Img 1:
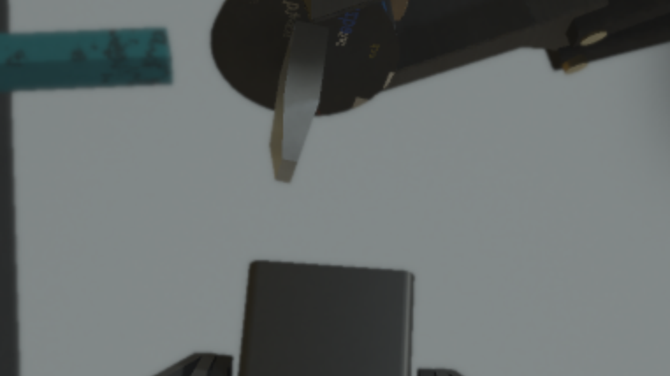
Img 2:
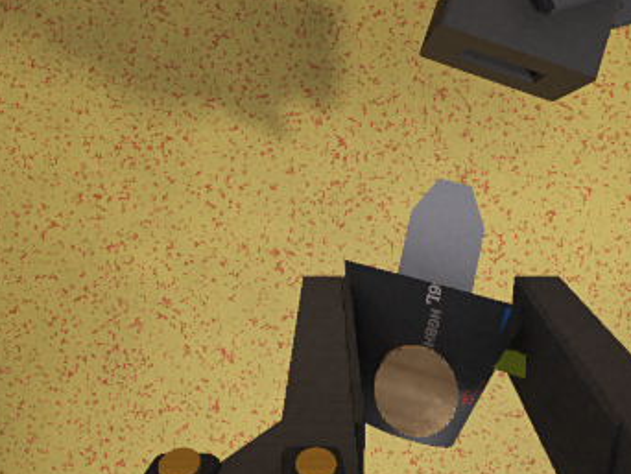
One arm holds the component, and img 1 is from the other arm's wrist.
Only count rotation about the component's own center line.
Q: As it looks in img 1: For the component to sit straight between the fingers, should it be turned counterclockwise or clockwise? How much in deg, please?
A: Counterclockwise, 8°
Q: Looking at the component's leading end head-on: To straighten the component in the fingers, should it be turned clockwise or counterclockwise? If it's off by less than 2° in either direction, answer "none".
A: Counterclockwise
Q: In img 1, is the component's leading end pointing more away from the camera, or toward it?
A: Toward
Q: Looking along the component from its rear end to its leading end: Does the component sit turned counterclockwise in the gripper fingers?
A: Yes
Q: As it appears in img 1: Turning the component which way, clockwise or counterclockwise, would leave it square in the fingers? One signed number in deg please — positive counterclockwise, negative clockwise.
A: 8
